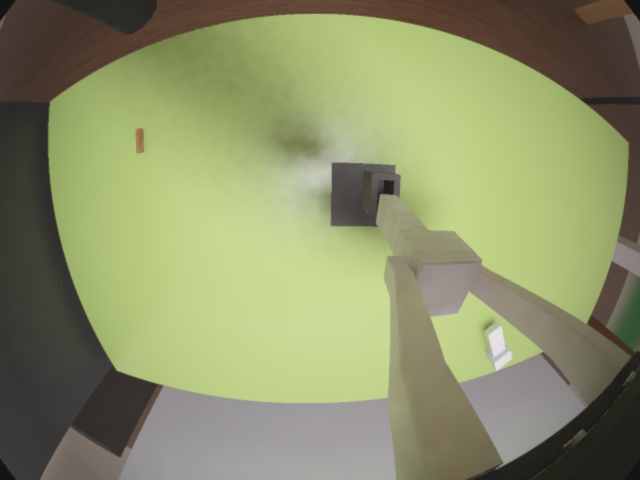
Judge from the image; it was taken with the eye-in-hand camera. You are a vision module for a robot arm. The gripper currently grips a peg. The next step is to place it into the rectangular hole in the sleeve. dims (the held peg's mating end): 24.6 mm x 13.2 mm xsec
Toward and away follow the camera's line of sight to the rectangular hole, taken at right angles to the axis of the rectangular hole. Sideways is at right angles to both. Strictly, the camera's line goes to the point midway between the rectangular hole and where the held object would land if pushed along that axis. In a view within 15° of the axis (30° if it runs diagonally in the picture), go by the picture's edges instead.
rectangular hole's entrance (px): [385, 195]
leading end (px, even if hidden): [385, 208]
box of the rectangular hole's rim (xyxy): [376, 179, 394, 210]
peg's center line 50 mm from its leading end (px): [407, 239]
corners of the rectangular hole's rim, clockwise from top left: [378, 179], [394, 180], [392, 210], [376, 210]
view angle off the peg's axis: 29 degrees
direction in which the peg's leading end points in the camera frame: [-0.05, -0.49, 0.87]
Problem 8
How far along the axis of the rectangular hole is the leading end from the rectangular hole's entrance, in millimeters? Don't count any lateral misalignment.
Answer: Unclear at this size: roughly 0 to 14 mm. A closer look would help.
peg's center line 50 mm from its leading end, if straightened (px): [408, 225]
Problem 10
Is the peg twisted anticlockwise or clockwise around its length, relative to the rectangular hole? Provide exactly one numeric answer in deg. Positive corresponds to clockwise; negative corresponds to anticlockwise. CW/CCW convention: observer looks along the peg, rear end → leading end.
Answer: 2
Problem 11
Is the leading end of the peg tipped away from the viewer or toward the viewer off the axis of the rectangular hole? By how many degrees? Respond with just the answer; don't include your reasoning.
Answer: toward, 6 degrees
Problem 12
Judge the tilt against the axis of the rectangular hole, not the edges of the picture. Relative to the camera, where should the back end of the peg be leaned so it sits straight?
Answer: Toward the camera
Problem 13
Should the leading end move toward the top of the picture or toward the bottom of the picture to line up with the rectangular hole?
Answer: up
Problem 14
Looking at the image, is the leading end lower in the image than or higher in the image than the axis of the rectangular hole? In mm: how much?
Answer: lower, 9 mm
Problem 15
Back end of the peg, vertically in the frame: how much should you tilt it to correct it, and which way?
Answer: 9°, up
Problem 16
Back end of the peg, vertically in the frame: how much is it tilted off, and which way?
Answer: 9°, down
